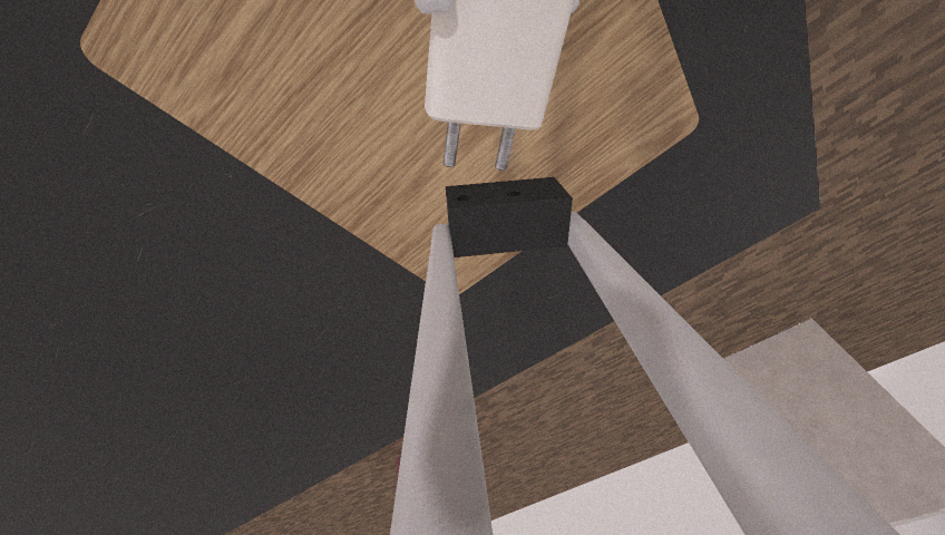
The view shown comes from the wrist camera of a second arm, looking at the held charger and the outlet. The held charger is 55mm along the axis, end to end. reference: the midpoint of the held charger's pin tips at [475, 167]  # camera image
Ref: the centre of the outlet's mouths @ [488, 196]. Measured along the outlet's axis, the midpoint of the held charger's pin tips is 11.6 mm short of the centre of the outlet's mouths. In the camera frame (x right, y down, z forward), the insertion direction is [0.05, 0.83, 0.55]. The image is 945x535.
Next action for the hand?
Swing the held charger's rear end 12° left and 3° to the far side, pivoting on its tip. Turn it 6° clockwise, as seen from its rear end. Shift the held charger 4.6 mm right and 1.2 mm to the far side. Then push it straight in.
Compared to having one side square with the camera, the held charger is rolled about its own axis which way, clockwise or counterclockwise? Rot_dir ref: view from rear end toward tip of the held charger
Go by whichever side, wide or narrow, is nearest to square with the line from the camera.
Counterclockwise
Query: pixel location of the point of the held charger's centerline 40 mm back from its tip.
[497, 36]
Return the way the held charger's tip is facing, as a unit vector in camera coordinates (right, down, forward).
[-0.16, 0.79, 0.59]
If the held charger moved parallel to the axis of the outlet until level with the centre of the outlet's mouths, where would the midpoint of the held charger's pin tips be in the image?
[476, 197]
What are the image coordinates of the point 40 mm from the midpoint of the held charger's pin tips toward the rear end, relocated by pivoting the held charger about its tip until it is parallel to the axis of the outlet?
[469, 34]
